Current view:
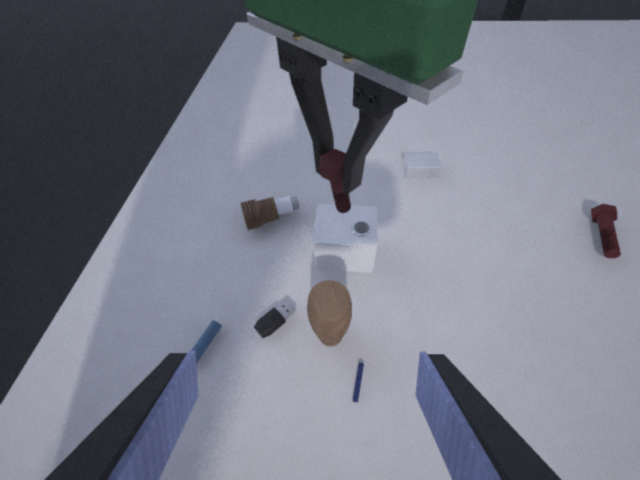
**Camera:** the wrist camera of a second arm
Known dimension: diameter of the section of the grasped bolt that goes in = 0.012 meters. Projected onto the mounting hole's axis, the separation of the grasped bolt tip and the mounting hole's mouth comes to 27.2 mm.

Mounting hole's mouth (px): (361, 227)
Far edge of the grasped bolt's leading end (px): (344, 201)
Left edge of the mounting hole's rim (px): (353, 227)
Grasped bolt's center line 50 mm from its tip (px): (334, 165)
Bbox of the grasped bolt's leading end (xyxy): [336, 201, 351, 213]
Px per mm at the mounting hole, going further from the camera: 0.9
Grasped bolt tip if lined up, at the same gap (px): (363, 205)
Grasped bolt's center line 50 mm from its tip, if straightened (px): (344, 155)
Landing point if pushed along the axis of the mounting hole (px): (343, 229)

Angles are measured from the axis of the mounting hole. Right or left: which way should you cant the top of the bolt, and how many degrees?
Right, 7 degrees

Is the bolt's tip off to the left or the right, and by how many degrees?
The right, 7°

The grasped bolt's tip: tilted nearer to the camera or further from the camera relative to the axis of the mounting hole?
Further

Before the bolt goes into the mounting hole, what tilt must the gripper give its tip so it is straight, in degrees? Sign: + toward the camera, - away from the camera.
+10°

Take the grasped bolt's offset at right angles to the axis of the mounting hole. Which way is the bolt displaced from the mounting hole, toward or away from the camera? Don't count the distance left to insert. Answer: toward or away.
toward

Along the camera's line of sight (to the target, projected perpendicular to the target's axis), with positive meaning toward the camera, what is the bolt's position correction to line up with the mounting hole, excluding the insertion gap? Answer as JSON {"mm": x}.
{"mm": -3}
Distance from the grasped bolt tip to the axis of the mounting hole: 16 mm
